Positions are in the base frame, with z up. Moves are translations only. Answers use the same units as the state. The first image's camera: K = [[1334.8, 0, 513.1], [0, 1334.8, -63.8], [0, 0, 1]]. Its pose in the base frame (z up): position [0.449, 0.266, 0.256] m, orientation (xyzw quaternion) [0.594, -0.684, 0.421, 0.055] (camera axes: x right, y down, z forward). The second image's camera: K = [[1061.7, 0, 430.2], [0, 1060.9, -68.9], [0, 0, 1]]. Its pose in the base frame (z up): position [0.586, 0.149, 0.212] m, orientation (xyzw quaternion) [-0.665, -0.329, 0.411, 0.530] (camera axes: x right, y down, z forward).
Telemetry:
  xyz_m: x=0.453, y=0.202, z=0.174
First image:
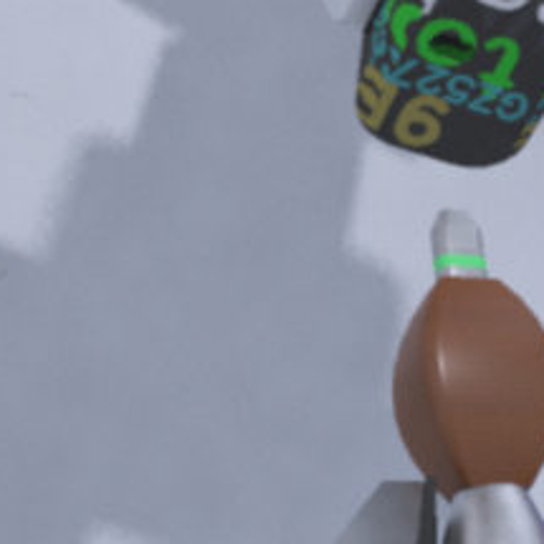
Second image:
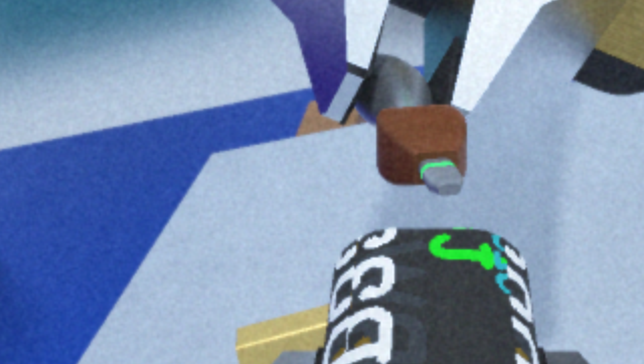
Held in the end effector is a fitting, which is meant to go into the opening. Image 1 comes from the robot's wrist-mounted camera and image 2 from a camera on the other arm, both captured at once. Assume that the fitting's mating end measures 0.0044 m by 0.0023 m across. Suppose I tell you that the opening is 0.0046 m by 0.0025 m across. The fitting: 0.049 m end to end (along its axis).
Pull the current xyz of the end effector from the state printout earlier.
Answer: x=0.453, y=0.202, z=0.174
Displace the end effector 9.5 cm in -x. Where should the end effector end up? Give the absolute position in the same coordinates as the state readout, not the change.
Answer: x=0.358, y=0.202, z=0.174
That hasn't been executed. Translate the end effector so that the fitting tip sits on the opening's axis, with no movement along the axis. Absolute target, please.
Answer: x=0.454, y=0.203, z=0.175
